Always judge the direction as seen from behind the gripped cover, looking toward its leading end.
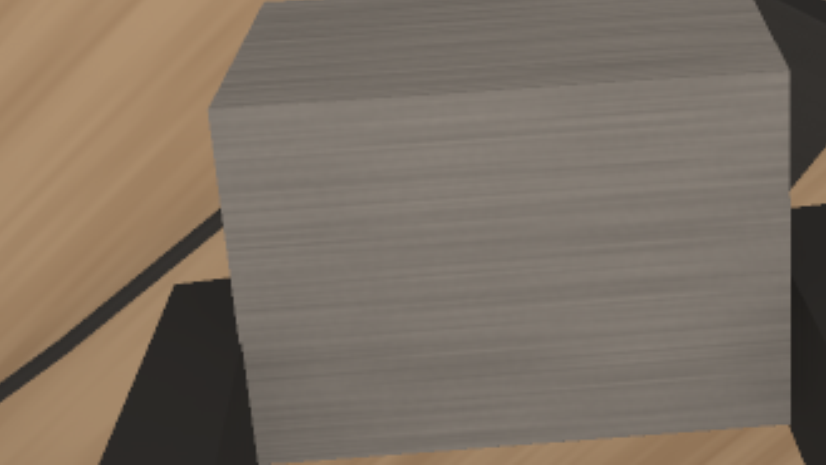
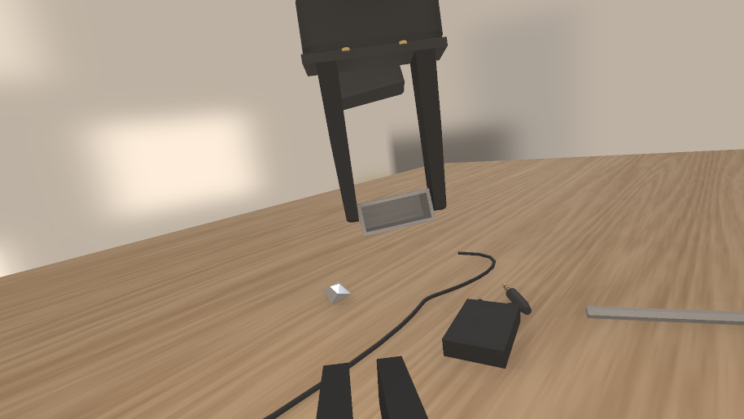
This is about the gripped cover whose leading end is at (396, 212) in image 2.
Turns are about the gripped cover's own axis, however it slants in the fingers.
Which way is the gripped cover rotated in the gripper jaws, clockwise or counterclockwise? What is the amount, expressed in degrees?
clockwise, 5°
